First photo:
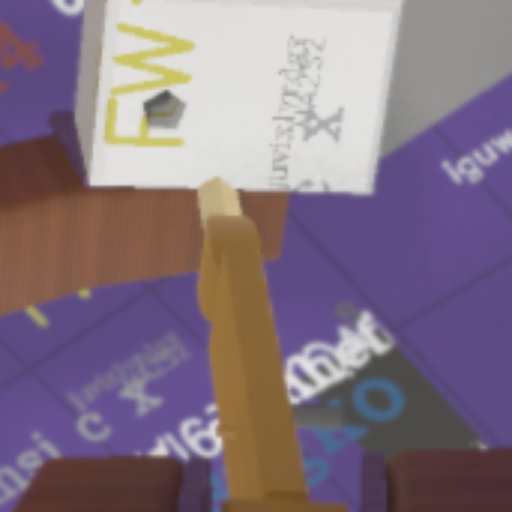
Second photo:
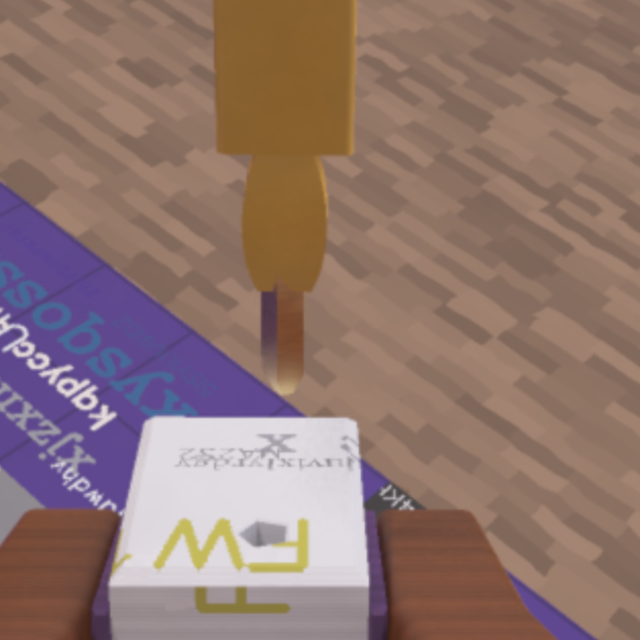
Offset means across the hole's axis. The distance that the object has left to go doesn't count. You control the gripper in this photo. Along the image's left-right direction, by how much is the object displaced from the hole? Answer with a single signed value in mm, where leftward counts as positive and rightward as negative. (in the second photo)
-1.7 mm
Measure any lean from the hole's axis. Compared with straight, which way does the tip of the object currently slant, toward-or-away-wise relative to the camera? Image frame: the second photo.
Away from the camera
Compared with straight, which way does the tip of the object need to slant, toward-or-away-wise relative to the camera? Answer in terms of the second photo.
Toward the camera
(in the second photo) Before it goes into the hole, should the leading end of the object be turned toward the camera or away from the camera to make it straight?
toward
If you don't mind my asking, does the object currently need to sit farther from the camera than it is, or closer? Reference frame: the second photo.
closer
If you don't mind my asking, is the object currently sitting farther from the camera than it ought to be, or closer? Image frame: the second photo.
farther
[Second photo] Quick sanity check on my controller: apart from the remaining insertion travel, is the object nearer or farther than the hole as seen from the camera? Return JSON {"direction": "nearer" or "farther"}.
{"direction": "farther"}
